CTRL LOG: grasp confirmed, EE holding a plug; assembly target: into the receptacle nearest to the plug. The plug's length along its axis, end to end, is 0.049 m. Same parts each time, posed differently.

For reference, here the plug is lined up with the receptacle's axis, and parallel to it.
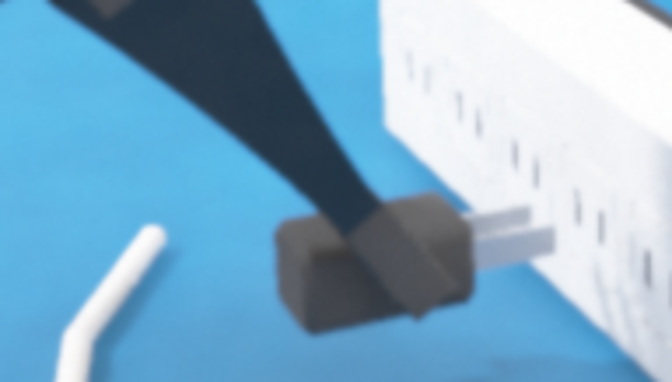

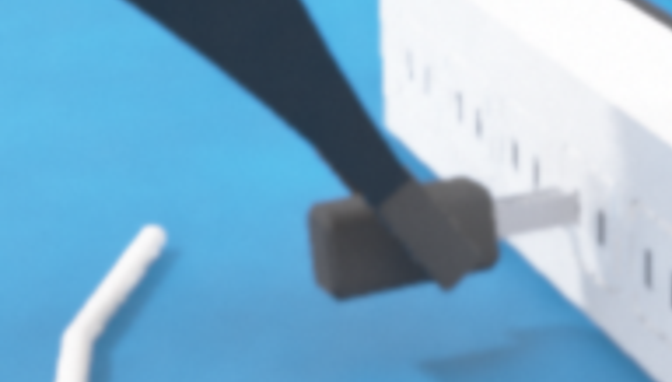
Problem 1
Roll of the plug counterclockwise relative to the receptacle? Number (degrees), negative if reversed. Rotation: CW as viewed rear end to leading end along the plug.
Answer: 13

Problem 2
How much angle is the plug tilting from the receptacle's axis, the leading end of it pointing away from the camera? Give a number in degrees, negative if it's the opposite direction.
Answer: -5
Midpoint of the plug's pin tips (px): [570, 203]
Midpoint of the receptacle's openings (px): [589, 218]

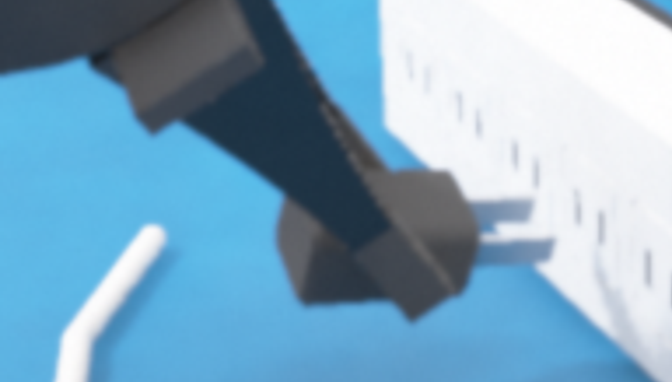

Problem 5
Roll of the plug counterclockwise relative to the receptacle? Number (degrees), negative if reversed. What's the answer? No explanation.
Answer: -19

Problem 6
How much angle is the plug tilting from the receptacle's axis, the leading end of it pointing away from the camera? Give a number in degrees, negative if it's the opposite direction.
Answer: 5
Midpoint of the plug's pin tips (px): [544, 227]
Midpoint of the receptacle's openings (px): [589, 218]

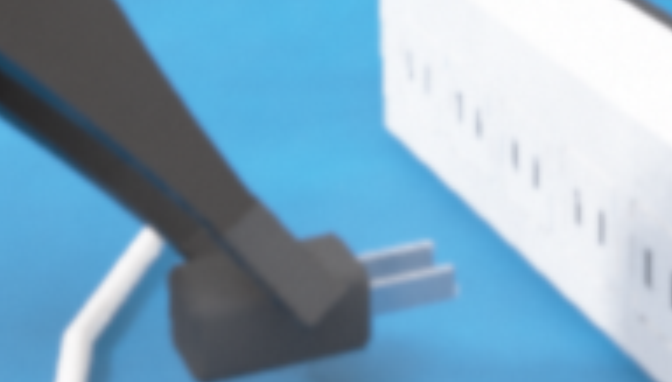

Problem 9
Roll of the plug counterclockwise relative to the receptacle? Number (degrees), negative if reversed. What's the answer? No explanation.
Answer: -3

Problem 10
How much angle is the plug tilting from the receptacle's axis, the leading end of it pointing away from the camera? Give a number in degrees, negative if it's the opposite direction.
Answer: 0
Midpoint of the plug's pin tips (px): [444, 269]
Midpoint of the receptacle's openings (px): [589, 218]

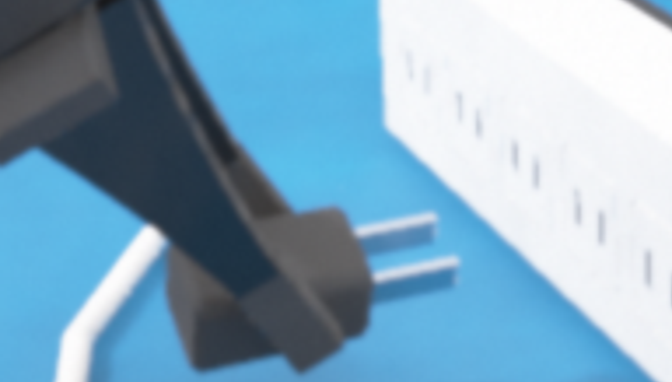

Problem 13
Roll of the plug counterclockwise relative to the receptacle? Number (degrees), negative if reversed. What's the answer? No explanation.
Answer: -22

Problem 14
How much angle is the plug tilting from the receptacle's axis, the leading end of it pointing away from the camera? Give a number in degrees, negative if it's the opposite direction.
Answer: 1
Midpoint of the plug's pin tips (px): [445, 250]
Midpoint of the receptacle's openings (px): [589, 218]

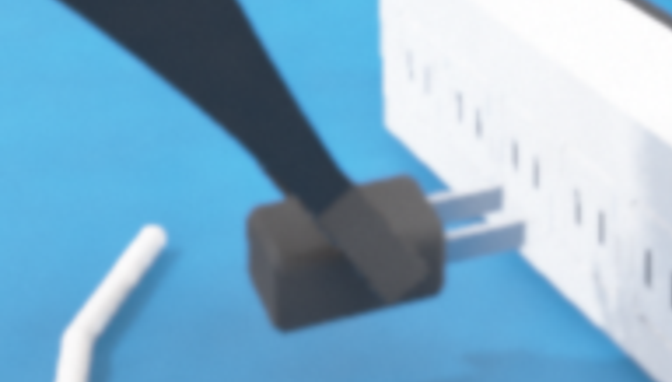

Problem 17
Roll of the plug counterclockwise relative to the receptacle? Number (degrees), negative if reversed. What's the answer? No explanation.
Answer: -14

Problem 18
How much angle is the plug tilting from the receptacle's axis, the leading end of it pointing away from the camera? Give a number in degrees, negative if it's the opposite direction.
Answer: -1
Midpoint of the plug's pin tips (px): [515, 212]
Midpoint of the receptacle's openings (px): [589, 218]

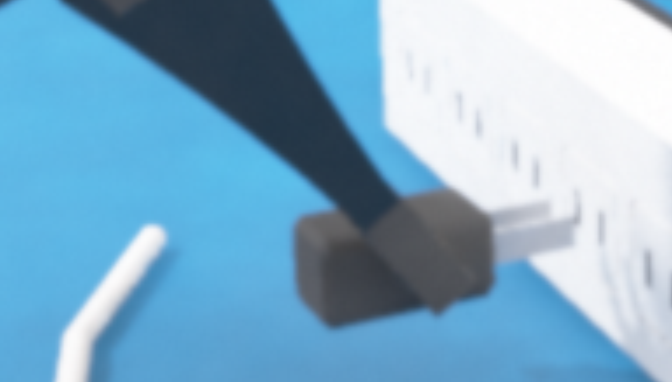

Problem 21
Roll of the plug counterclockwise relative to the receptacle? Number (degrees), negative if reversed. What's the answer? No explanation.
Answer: 3

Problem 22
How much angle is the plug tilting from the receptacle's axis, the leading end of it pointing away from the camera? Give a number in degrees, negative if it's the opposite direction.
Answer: 0
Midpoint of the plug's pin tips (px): [563, 221]
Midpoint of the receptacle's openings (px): [589, 218]

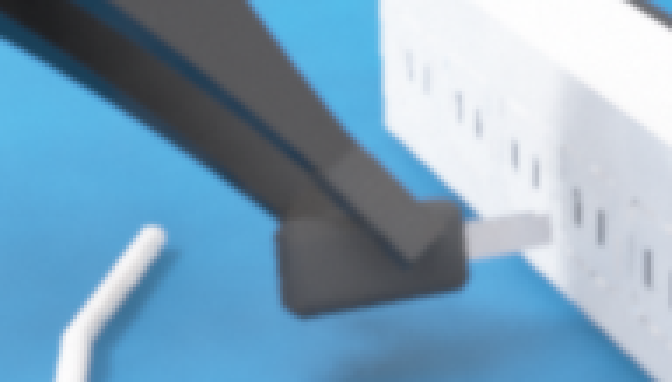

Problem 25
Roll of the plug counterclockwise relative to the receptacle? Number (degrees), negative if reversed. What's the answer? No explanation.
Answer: 17

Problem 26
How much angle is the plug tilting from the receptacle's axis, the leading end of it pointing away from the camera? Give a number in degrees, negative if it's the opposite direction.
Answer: -5
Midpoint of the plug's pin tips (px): [544, 227]
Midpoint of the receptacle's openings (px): [589, 218]
